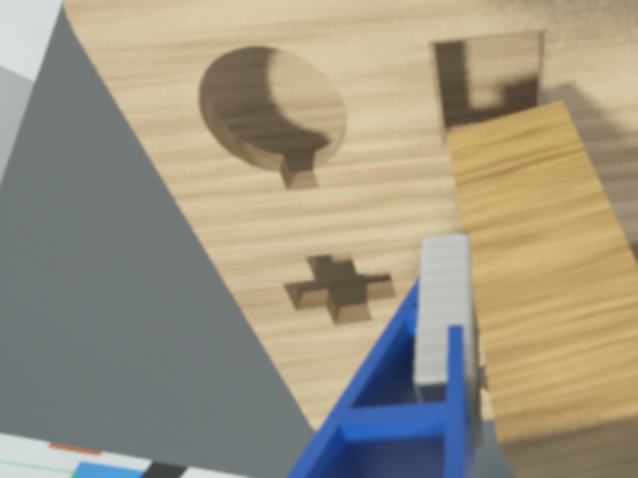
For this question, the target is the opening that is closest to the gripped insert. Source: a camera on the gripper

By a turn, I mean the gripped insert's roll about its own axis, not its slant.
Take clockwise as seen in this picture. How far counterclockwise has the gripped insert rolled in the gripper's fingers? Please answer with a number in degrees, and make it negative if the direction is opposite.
10.4
